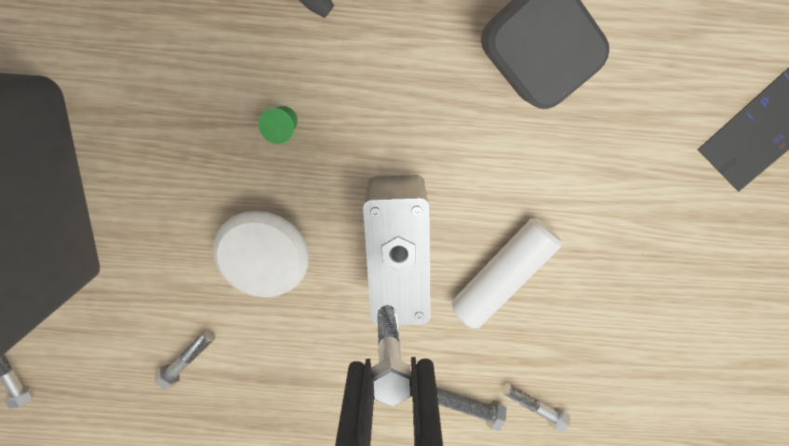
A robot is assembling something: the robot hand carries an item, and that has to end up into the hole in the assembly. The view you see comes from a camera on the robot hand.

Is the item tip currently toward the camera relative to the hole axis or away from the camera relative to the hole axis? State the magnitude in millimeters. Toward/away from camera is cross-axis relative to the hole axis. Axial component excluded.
away, 8.7 mm

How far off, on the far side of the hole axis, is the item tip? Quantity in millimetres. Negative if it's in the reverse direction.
8.7

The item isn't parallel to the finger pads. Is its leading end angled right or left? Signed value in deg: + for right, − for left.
-3

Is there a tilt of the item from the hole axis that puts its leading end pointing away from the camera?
yes

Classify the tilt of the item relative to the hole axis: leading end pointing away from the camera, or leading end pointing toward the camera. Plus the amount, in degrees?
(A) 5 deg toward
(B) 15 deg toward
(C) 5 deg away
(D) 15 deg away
C

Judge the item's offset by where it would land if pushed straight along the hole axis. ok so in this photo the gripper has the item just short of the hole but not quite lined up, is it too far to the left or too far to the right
too far to the left

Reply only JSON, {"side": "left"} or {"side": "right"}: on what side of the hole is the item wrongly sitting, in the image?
{"side": "left"}

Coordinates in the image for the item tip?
(386, 313)

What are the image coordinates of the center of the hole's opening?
(398, 254)

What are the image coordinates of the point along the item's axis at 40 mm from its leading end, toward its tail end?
(390, 373)

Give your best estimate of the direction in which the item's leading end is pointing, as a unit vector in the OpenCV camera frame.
[-0.05, -0.31, 0.95]

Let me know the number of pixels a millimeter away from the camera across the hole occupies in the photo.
1.9

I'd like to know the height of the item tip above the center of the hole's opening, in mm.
35.4 mm

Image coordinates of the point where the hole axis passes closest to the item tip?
(399, 294)

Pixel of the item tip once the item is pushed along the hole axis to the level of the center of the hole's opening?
(388, 270)
